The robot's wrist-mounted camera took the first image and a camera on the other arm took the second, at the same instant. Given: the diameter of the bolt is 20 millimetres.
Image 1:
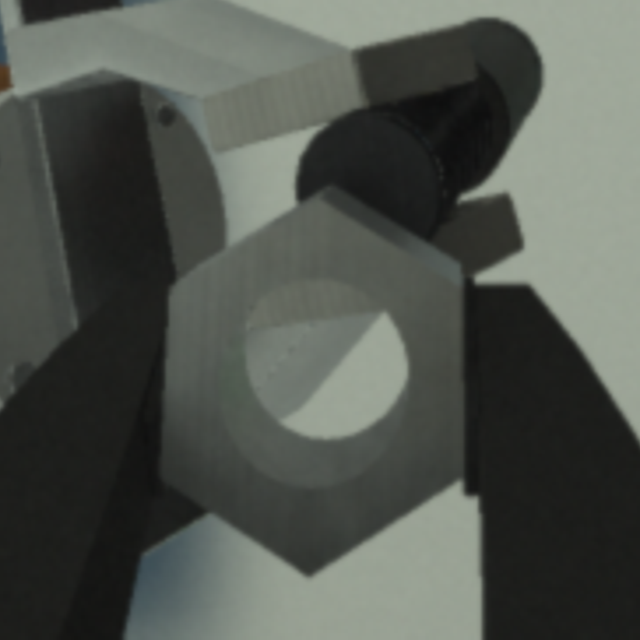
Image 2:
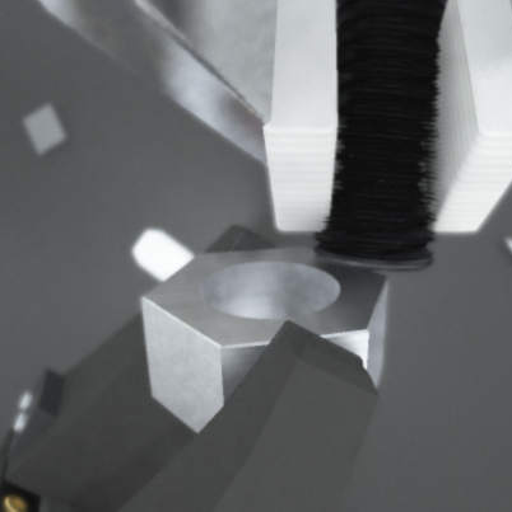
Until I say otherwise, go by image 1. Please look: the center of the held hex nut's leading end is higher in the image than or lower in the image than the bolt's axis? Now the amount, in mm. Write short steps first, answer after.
Leading end at [328, 345], bolt at [367, 191]
Gap along the axis ≈ 3.8 mm
Pushed straight on, it lands at [336, 334]
Its miss has a component of 144.4 px down in the image
Scale that way ≈ 8.37 px/mm
Offset = 144.4 / 8.37 = 17.3 mm
Final answer: Lower, 17.3 mm
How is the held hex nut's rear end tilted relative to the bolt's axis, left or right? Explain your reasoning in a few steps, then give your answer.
Leading end at [328, 345]
10 mm back along its center line: [320, 365]
If it were straight, that would be at [305, 376]
The difference has a component of 14.0 px right
At about 8.58 px/mm, that's 14.0 / 8.58 = 1.6 mm
Its rear end leans asin(1.6 / 10) = 9° that way, so its leading end points left
Final answer: Right
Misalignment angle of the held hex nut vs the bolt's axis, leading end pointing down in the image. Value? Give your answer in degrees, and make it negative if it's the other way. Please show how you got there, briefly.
Leading end at [328, 345]
10 mm back along its center line: [320, 365]
If it were straight, that would be at [305, 376]
The difference has a component of 11.2 px up in the image
At about 9.39 px/mm, that's 11.2 / 9.39 = 1.2 mm
Its rear end leans asin(1.2 / 10) = 7° that way, so its leading end points down in the image
Final answer: 7
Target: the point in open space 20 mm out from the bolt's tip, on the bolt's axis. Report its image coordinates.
[326, 232]
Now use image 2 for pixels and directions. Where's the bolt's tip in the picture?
[372, 259]
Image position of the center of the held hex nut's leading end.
[269, 287]
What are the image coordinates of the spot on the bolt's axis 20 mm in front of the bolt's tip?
[360, 377]
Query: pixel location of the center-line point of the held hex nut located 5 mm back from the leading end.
[270, 317]
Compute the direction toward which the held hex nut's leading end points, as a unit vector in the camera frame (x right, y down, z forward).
[0.02, -0.98, -0.21]
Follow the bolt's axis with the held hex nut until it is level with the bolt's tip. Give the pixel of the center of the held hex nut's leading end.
[271, 261]
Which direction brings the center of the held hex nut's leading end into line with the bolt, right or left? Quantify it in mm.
Right, 15.1 mm
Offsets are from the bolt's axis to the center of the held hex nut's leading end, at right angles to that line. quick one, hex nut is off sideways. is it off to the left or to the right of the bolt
to the left
